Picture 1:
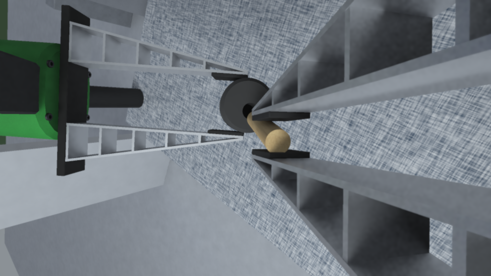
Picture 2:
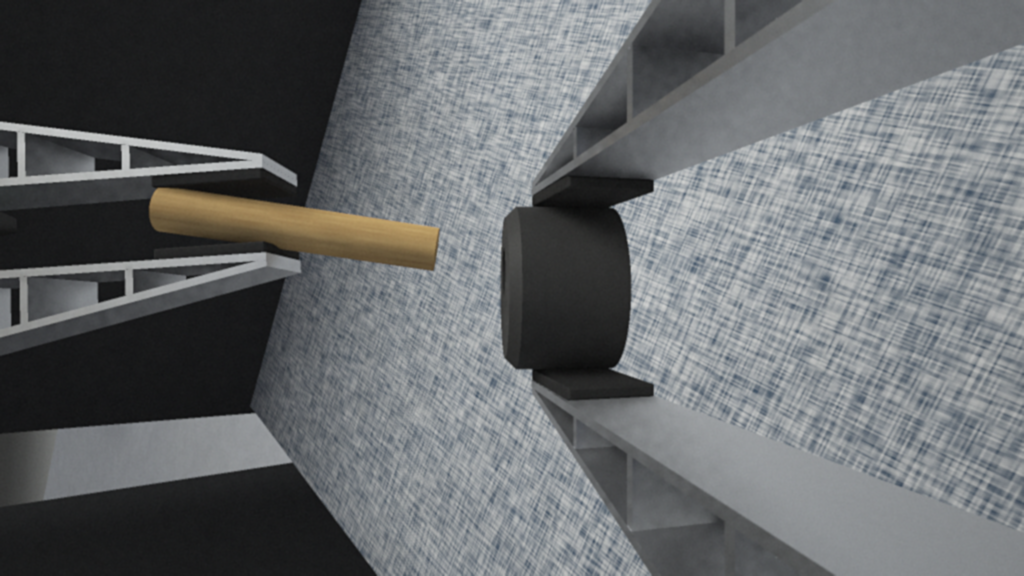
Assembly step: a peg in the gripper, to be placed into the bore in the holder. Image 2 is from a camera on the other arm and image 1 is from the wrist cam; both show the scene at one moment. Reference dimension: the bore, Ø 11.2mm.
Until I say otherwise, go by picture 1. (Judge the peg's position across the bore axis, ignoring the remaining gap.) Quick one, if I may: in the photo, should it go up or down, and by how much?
Up, 5.1 mm
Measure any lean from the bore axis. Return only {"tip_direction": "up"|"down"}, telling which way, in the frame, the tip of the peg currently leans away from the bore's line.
{"tip_direction": "up"}
